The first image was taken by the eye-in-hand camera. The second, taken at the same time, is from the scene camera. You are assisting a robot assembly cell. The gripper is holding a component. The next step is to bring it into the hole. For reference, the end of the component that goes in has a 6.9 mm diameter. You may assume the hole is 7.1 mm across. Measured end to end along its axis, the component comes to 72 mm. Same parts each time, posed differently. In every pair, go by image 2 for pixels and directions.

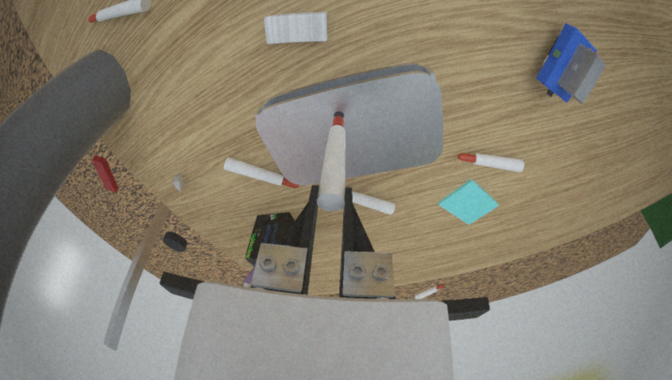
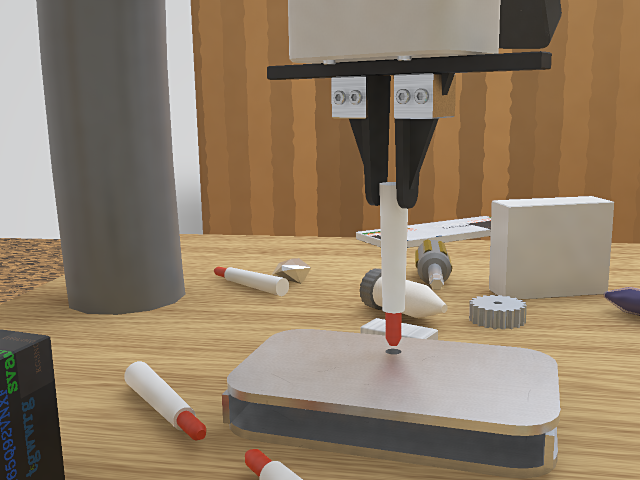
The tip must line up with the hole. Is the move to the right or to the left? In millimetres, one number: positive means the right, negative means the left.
0.0
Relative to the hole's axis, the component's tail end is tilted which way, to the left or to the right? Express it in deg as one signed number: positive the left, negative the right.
0.0
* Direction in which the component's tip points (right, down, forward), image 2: [0.02, 0.98, 0.21]

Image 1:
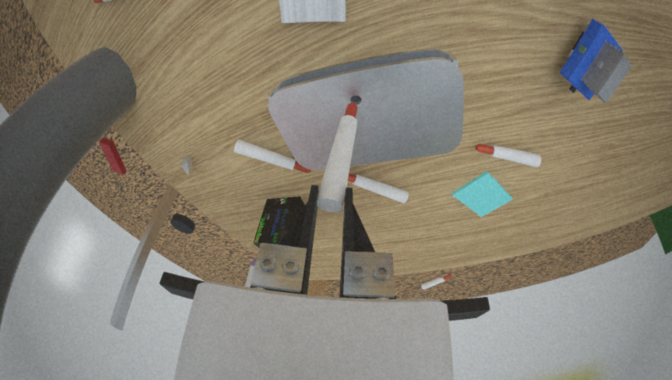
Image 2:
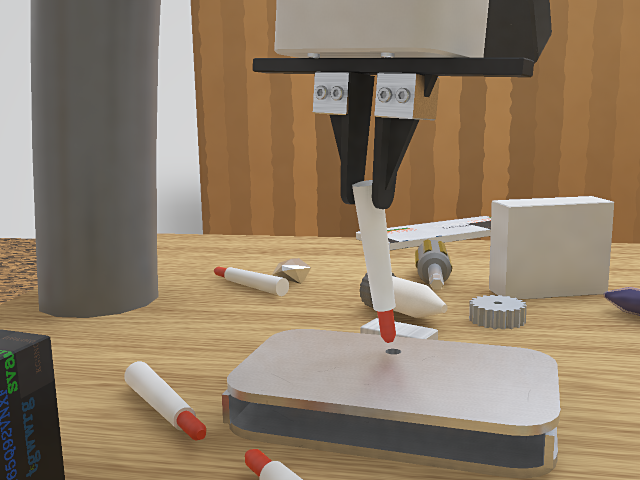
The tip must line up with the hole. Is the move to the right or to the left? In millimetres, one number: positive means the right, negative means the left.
1.8
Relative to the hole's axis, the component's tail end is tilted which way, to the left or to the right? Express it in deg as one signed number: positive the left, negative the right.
7.6
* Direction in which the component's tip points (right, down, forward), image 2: [0.16, 0.95, 0.25]

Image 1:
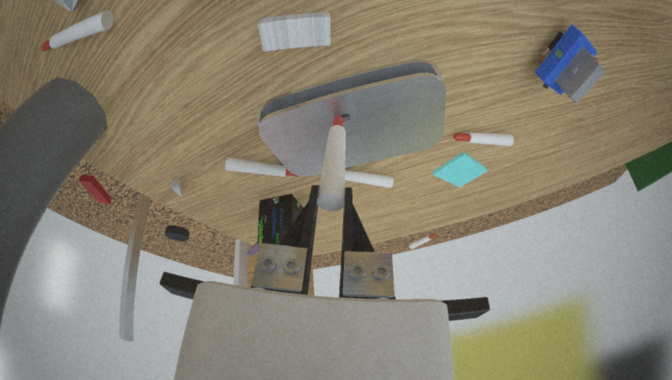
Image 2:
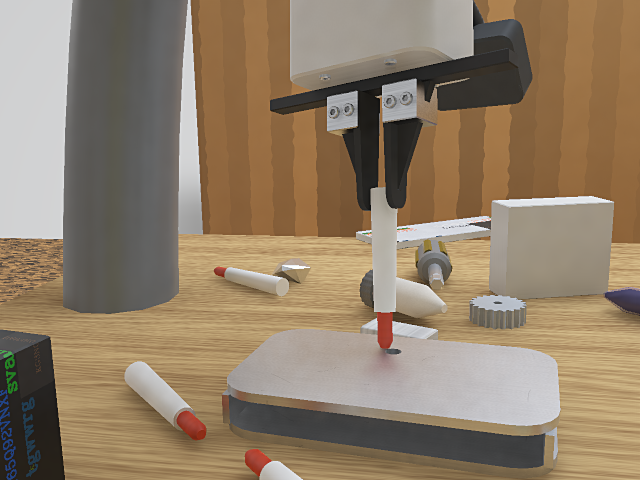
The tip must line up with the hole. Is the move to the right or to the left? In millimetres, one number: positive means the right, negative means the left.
3.7
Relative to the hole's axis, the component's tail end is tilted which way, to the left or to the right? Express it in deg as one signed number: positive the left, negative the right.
0.7
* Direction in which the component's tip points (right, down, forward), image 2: [0.00, 1.00, -0.07]

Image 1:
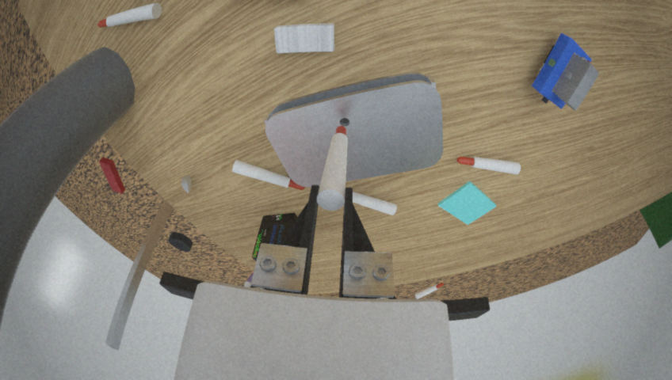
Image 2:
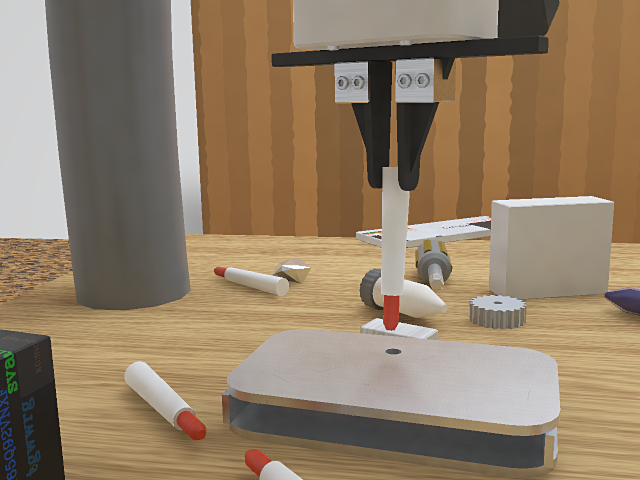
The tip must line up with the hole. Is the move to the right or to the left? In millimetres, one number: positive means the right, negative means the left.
1.3
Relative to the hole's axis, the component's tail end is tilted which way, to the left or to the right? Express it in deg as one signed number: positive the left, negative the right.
-2.0
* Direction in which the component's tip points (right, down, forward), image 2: [-0.03, 1.00, 0.09]
